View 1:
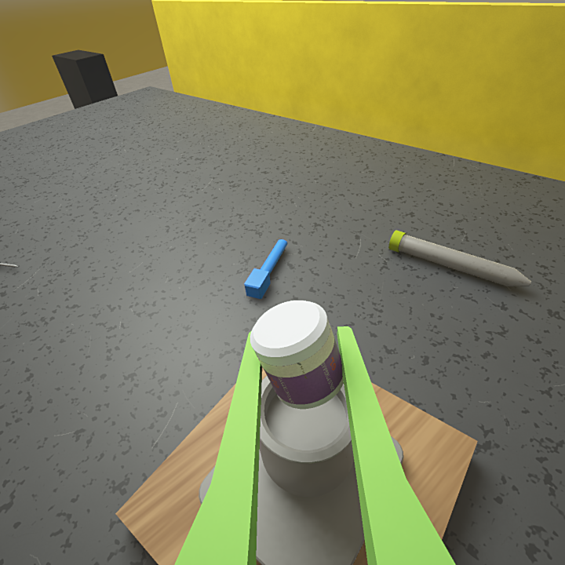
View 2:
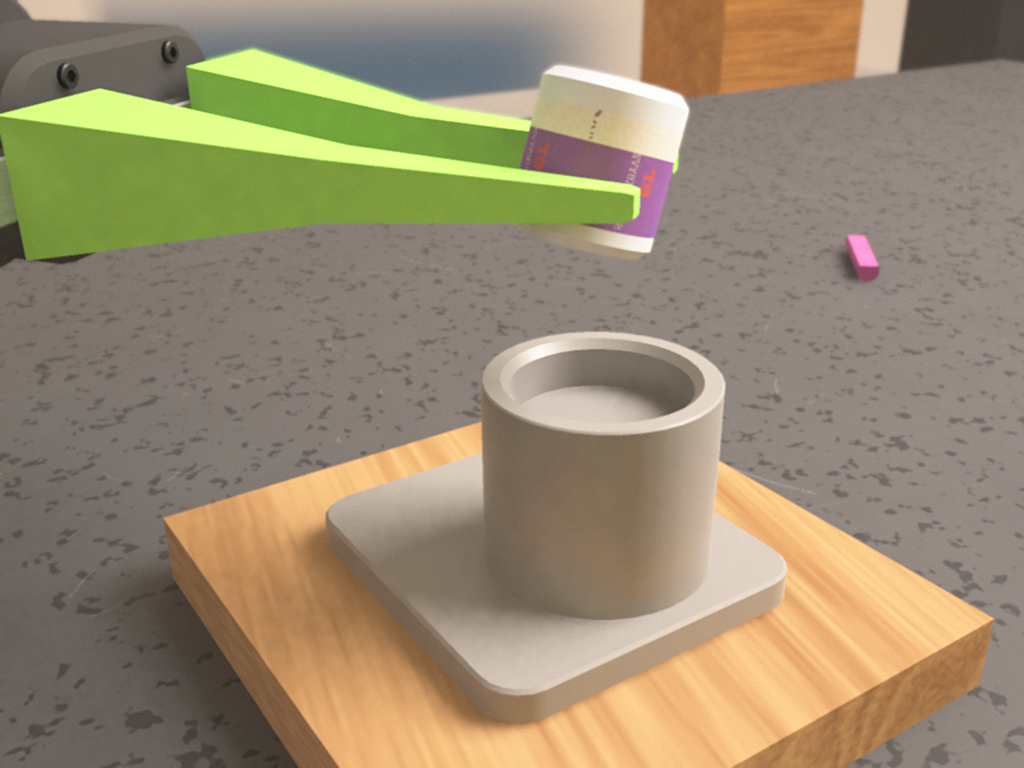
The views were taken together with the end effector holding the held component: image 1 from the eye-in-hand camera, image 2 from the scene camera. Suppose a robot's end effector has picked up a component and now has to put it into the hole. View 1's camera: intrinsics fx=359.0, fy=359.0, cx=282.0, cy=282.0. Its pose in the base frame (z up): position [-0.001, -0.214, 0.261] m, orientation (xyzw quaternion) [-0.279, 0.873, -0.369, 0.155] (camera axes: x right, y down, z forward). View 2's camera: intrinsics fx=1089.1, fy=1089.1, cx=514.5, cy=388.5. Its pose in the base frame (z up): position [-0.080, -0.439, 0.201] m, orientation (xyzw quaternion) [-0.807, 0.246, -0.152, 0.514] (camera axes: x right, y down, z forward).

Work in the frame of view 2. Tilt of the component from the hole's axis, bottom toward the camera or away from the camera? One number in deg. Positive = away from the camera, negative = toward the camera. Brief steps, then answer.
If it were straight, the component would be seen about 73° from end-on
It's seen about 85° from end-on
Its tail end leans 85 - 73 = 12° away from the camera, so its bottom points toward the camera
So: -12
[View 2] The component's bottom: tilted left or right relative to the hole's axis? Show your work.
Bottom at x=576, y=242
30 mm back along its center line: x=617, y=86
If it were straight, that would be at x=579, y=83
The difference has a component of 38.1 px right
At about 5.45 px/mm, that's 38.1 / 5.45 = 7.0 mm
Its tail end leans asin(7.0 / 30) = 13° that way, so its bottom points left
So: Left
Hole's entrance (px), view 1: x=305, y=405
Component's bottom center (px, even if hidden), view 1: x=311, y=381
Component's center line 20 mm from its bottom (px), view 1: x=295, y=344
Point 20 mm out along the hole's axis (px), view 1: x=304, y=382
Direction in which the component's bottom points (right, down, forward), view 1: [0.32, 0.80, 0.51]
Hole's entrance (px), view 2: x=601, y=377
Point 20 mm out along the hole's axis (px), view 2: x=604, y=284
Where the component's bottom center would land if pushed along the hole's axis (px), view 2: x=574, y=378
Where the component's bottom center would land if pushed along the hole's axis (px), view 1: x=311, y=416
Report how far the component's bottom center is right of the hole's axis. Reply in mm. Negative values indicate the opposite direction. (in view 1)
2.7
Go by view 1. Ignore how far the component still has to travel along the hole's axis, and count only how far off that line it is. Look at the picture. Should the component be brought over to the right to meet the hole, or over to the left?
left
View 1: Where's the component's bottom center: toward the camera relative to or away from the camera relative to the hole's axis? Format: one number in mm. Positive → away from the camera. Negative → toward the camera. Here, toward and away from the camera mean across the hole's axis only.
-5.1
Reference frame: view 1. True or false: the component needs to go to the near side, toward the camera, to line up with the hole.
False
